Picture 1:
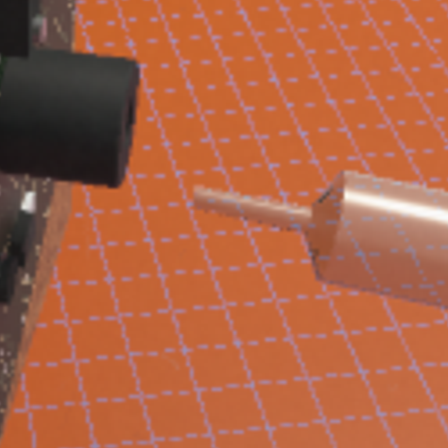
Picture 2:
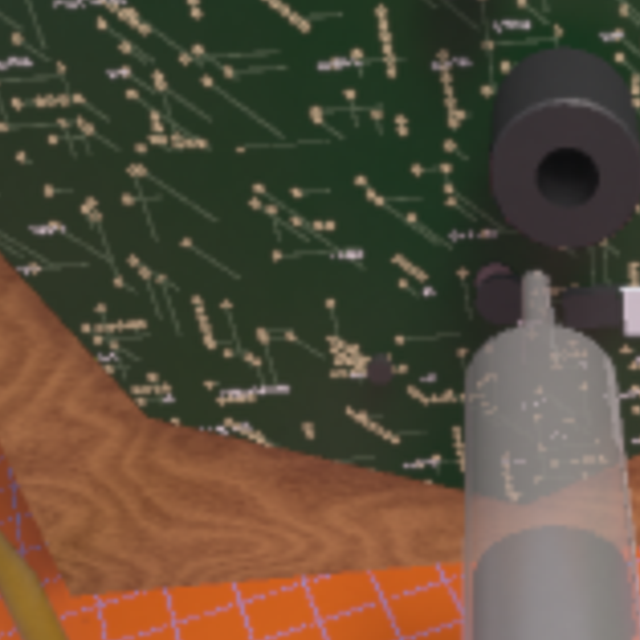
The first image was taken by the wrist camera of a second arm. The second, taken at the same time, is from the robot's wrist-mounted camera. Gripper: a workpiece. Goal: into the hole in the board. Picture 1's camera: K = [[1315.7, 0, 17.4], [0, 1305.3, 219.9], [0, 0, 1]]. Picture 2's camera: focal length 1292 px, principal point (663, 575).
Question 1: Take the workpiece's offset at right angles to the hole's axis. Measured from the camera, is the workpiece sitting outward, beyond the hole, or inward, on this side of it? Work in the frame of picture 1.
Outward

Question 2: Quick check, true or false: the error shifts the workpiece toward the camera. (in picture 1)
False

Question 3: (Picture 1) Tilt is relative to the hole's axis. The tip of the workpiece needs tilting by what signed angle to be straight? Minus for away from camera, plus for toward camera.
-5°

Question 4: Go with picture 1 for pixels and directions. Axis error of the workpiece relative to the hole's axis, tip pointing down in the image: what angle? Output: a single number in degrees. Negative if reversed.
-4
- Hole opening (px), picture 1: (129, 124)
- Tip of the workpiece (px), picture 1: (193, 196)
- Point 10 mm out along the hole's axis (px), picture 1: (202, 133)
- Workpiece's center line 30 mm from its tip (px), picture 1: (414, 243)
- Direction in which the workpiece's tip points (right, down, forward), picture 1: [-0.97, -0.21, 0.09]
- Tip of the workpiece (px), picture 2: (535, 282)
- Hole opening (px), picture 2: (567, 178)
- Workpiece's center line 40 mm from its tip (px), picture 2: (549, 534)
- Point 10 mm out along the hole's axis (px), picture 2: (569, 216)
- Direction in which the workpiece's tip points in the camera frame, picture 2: [-0.10, -0.73, 0.68]
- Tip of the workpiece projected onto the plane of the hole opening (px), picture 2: (535, 241)
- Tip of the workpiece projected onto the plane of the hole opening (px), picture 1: (121, 187)

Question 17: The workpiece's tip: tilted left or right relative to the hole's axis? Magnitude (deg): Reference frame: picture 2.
Left, 1°
